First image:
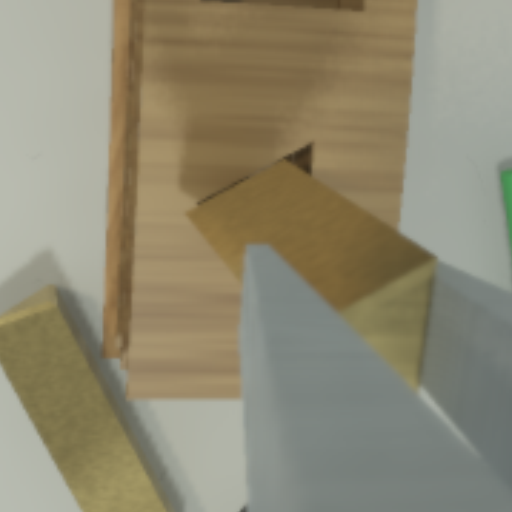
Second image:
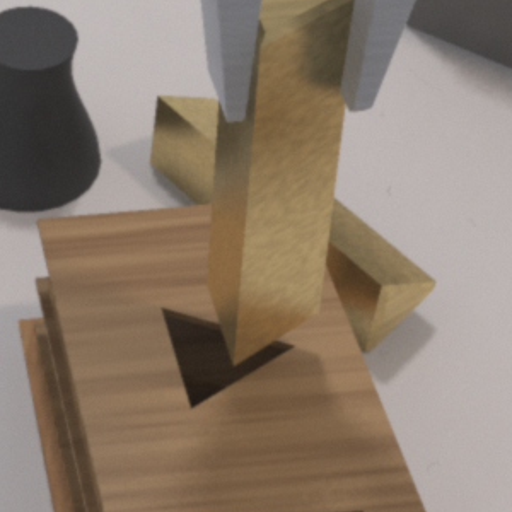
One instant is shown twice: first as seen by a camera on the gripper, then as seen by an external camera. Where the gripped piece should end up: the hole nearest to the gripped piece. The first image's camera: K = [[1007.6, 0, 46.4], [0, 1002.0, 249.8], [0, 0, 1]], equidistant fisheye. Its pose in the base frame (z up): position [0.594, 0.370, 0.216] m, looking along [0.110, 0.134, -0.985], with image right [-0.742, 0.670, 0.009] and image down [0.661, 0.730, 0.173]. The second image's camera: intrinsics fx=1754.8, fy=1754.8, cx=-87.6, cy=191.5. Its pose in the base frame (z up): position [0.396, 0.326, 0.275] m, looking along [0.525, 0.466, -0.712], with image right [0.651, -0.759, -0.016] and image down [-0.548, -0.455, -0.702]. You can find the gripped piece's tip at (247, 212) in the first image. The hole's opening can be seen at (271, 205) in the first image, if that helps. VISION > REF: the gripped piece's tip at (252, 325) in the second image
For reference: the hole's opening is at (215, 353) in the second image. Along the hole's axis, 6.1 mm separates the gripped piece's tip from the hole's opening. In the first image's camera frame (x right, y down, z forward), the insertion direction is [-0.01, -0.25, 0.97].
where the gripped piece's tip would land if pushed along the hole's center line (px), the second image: (248, 349)
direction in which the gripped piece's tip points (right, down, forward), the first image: [-0.04, -0.25, 0.97]
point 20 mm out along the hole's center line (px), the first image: (298, 230)
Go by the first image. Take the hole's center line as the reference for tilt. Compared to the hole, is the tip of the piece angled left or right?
Left.
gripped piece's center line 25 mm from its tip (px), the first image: (284, 247)
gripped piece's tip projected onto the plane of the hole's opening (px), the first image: (240, 205)
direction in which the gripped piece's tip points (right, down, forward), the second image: [0.06, 0.75, 0.65]
